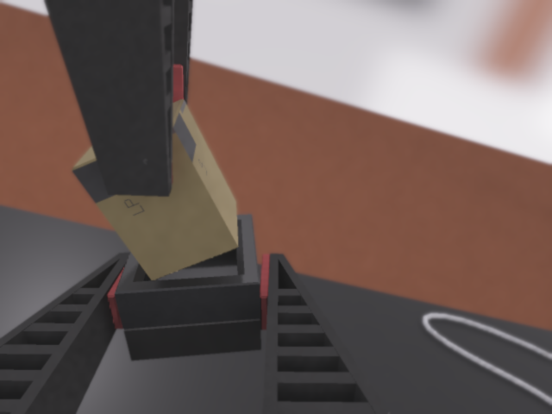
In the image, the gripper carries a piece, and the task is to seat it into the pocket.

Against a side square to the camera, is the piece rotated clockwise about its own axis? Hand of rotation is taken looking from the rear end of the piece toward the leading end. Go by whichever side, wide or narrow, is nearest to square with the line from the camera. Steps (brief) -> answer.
Across its leading end, its midline runs from (161, 253) to (236, 223)
Square to the camera, that would run from (161, 261) to (233, 217)
So it's rolled about 19° clockwise
Final answer: yes
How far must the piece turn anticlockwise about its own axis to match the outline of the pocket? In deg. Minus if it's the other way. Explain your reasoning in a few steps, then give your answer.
Across its leading end, its midline runs from (161, 253) to (236, 223)
Matched to the pocket, that would run from (161, 253) to (236, 223)
So it's rolled about 0°
Final answer: 0
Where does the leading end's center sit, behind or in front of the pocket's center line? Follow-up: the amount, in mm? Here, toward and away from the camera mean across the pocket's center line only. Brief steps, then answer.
Leading end at (198, 238), pocket at (193, 246)
Gap along the axis ≈ 5.2 mm
Pushed straight in, it lands at (200, 254)
Its miss has a component of 8.8 px toward the viewer
Scale that way ≈ 2.08 px/mm
Offset = 8.8 / 2.08 = 4.2 mm
Final answer: 4.2 mm in front
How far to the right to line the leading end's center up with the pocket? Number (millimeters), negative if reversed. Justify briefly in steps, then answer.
Leading end at (198, 238), pocket at (193, 246)
Gap along the axis ≈ 5.2 mm
Pushed straight in, it lands at (200, 254)
Its miss has a component of 5.6 px to the right
Scale that way ≈ 3.74 px/mm
Offset = 5.6 / 3.74 = 1.5 mm
Final answer: -1.5
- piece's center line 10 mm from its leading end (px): (180, 208)
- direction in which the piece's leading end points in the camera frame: [0.36, 0.80, 0.49]
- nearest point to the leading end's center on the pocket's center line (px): (191, 231)
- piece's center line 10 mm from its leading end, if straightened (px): (194, 205)
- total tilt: 22°
